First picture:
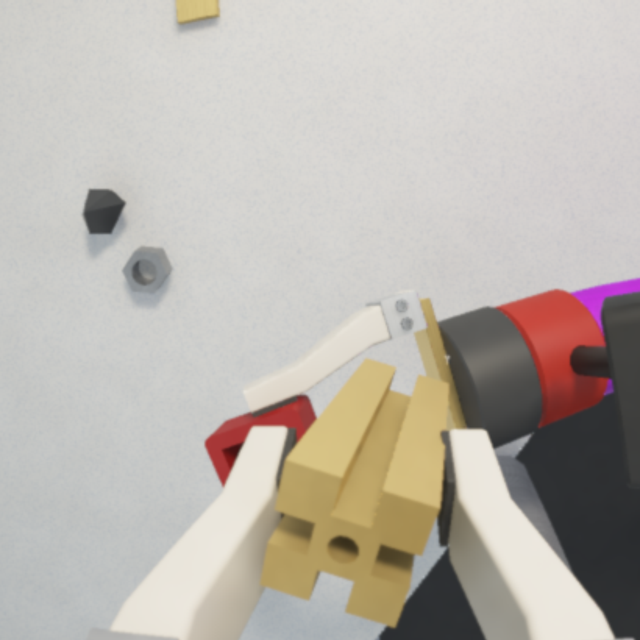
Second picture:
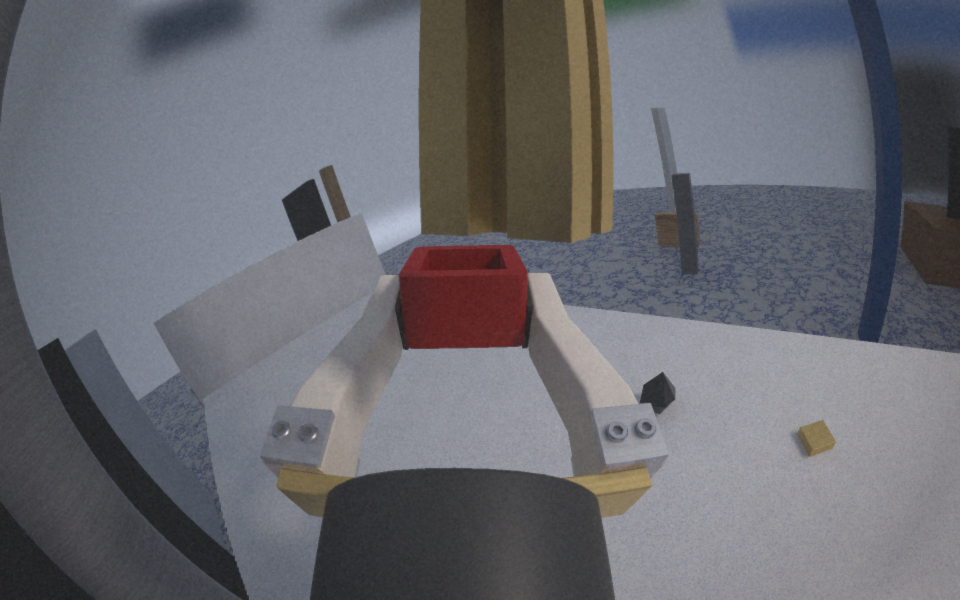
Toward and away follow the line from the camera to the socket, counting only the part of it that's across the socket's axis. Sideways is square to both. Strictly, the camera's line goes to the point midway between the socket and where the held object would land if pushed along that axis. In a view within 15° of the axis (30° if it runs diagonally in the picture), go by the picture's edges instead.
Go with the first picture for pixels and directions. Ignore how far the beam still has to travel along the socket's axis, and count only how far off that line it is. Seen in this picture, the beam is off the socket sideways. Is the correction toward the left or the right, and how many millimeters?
Toward the left, 36 mm
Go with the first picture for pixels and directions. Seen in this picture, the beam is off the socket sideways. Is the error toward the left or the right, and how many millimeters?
Toward the right, 36 mm
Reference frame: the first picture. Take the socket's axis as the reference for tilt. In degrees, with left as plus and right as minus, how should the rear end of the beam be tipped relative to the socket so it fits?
-4°
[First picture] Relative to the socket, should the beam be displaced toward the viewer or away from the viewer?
Away from the viewer
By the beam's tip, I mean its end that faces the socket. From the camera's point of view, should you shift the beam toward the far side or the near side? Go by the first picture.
The far side
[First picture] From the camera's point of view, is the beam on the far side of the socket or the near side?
The near side
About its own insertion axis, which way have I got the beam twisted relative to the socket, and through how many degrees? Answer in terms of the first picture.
Clockwise, through 35 degrees.
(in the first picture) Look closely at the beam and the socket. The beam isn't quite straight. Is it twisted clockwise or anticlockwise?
clockwise
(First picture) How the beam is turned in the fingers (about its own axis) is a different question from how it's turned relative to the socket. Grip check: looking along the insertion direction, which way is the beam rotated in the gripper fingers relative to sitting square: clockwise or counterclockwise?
Clockwise
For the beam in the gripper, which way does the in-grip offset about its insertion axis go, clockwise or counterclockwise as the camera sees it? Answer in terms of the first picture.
clockwise
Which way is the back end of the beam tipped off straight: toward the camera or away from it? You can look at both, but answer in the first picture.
The back end is tipped away from the camera.
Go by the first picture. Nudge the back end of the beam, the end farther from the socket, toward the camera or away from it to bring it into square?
Toward the camera
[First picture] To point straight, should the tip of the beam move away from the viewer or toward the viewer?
away
